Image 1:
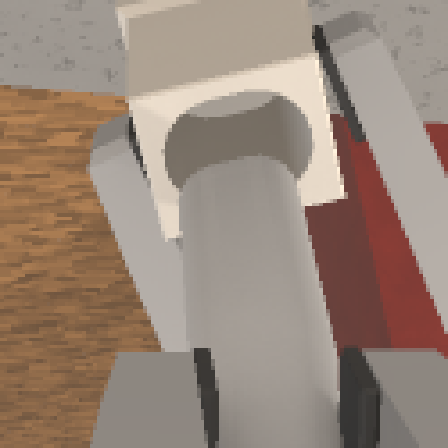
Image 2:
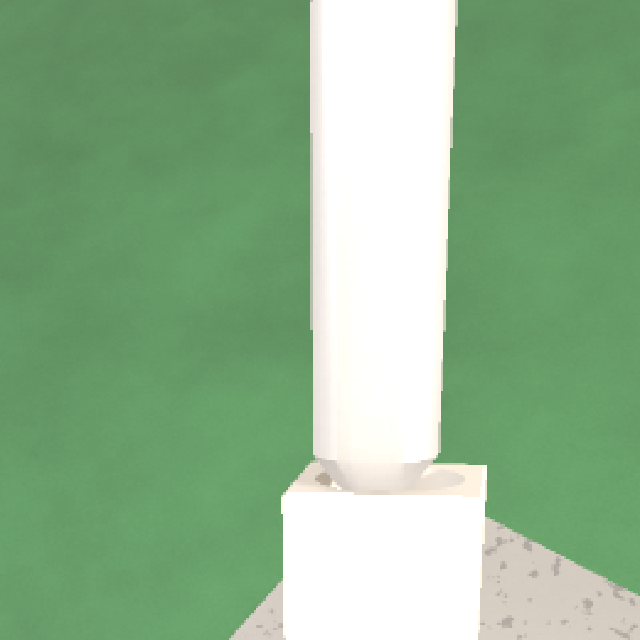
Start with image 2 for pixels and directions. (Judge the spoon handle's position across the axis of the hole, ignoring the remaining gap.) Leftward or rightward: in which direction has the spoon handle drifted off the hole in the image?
Leftward
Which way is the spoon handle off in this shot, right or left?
It's off to the left.
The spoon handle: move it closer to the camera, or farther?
Farther
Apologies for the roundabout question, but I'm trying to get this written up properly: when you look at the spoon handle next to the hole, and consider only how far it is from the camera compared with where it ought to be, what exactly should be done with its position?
Move it farther from the camera
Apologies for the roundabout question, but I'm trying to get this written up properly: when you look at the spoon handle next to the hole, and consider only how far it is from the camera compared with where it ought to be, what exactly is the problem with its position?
It's too close to the camera
